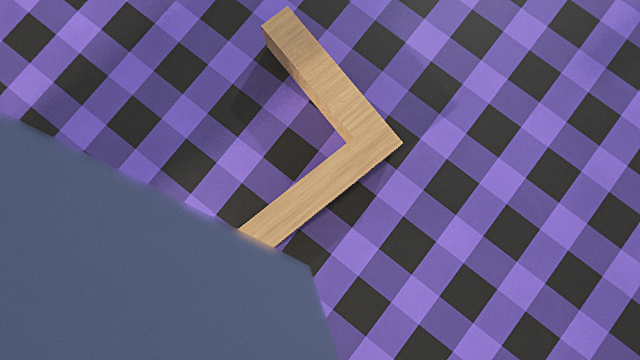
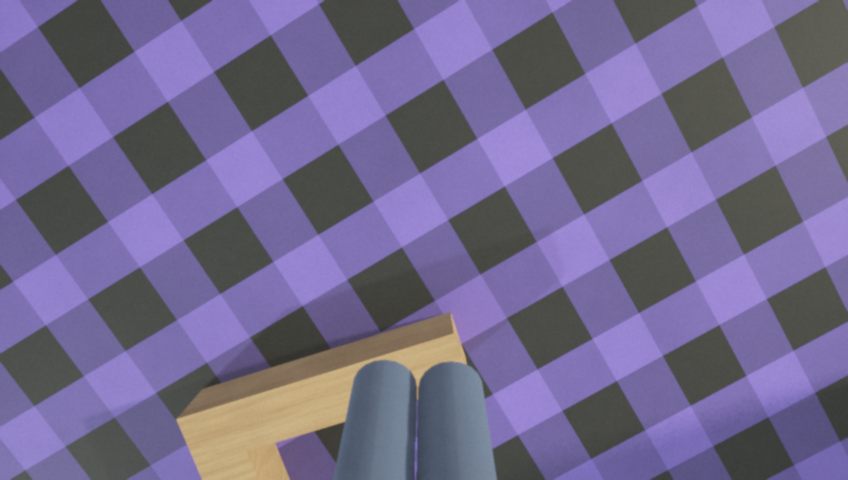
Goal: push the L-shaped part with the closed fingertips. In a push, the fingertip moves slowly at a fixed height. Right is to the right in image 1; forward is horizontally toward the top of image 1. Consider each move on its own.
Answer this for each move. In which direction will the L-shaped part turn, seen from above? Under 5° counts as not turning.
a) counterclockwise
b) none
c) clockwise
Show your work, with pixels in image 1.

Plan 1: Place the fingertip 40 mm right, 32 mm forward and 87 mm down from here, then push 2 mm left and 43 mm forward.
Center of mass: (319, 139)
Path: (363, 219) to (358, 137)
Looking along the push, its line passes 21 mm right of the center of mass.
Pushing on the right turns it counterclockwise.
Answer: a

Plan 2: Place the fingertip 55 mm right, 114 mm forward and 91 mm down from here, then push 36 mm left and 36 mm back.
Center of mass: (319, 139)
Path: (387, 71) to (324, 134)
The line of the push goes through the center of mass.
That leaves almost no lever to turn it.
Answer: b

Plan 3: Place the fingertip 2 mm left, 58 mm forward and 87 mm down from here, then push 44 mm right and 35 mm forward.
Center of mass: (319, 139)
Path: (284, 169) to (366, 104)
Looking along the push, its line passes 1 mm right of the center of mass.
That leaves almost no lever to turn it.
Answer: b
